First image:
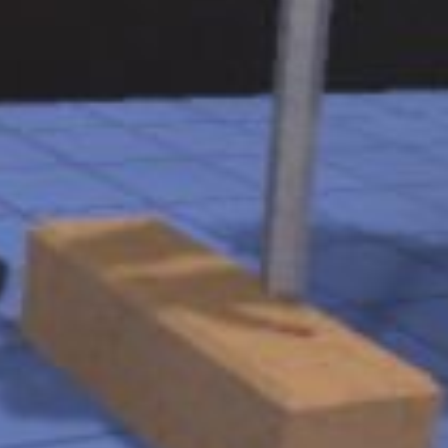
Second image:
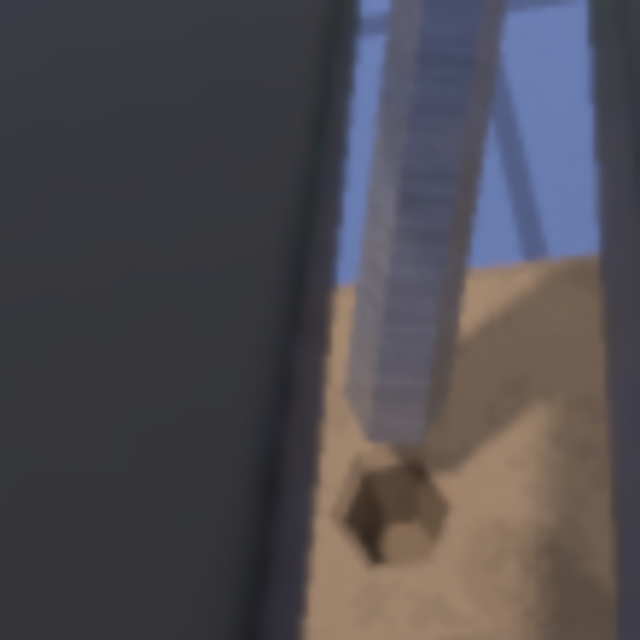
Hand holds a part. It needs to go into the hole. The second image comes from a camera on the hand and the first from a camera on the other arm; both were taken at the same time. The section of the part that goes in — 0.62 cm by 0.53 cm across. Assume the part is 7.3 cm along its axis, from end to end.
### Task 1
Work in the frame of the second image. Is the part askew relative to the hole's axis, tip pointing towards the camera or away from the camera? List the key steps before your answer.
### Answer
Tip at [395, 403]
30 mm back along its center line: [438, 75]
If it were straight, that would be at [402, 93]
The difference has a component of 19.1 px away from the camera
At about 16.94 px/mm, that's 19.1 / 16.94 = 1.1 mm
Its rear end leans asin(1.1 / 30) = 2° that way, so its tip points towards the camera
Final answer: towards
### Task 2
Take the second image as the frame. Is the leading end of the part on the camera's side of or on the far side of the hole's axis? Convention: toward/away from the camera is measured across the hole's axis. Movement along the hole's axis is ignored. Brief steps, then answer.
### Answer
The second image: tip at [395, 403], hole at [397, 506]
The first image: tip at [280, 289], hole at [293, 327]
Let g be the gap along the axis, d the offset away from the second image's camera, and s the offset to the right in the second image
s ≈ -0.3 mm
In the second image it looks 5.2 mm out along the axis: 0.46 g + 0.89 d = 5.2
In the first image it looks 4.7 mm out along the axis: 0.94 g - 0.16 d + 0.28 s = 4.7
Solving: g = 5.6 mm, d = 3.0 mm
Final answer: far side
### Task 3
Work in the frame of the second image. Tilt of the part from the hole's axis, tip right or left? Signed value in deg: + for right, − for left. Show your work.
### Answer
Tip at [395, 403]
30 mm back along its center line: [438, 75]
If it were straight, that would be at [402, 93]
The difference has a component of 36.5 px right
At about 18.66 px/mm, that's 36.5 / 18.66 = 2.0 mm
Its rear end leans asin(2.0 / 30) = 4° that way, so its tip points left
Final answer: -4
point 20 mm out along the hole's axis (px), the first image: [315, 185]
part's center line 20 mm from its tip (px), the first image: [293, 141]
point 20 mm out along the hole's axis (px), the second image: [402, 313]
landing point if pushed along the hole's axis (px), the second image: [393, 455]
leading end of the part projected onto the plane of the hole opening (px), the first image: [274, 328]
